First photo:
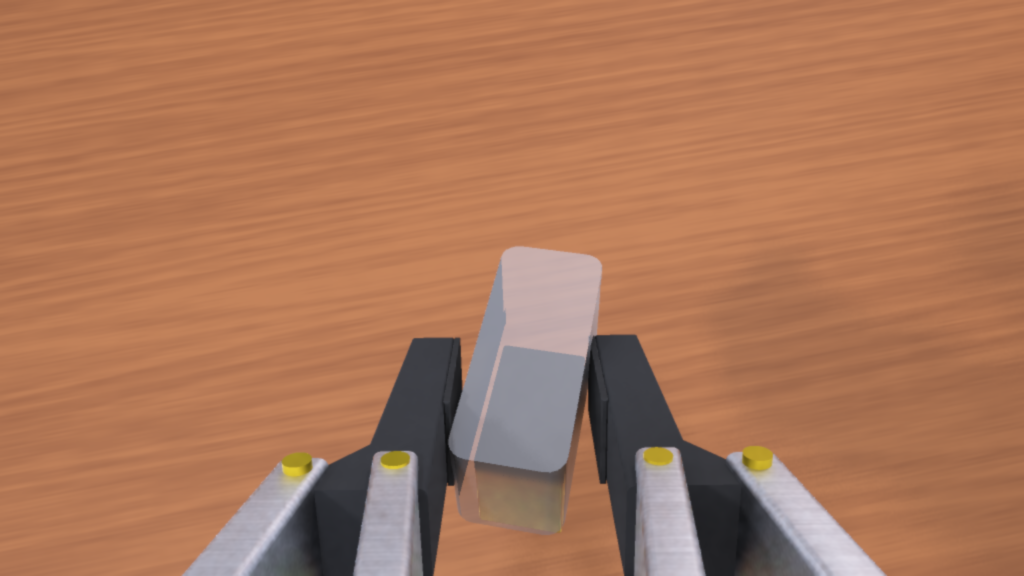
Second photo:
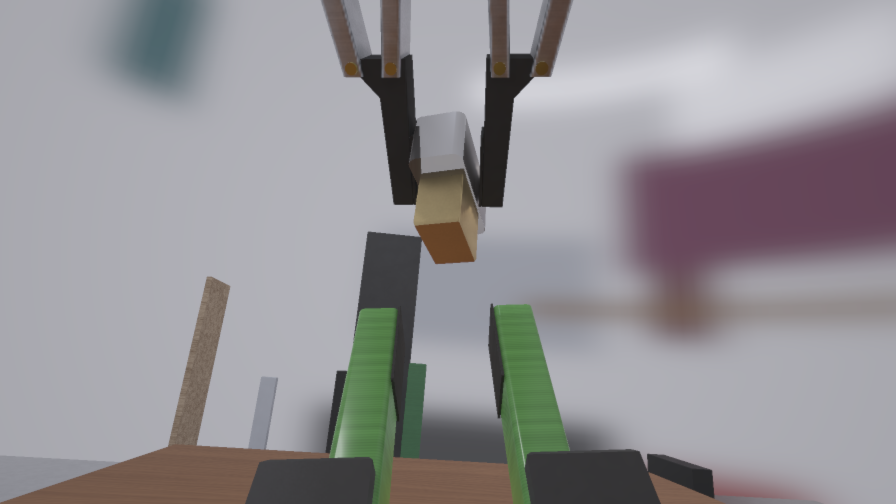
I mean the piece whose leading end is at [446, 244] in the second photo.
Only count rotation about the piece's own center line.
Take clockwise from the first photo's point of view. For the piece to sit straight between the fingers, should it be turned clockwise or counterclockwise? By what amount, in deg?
Counterclockwise, 12°
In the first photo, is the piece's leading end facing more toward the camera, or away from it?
Away
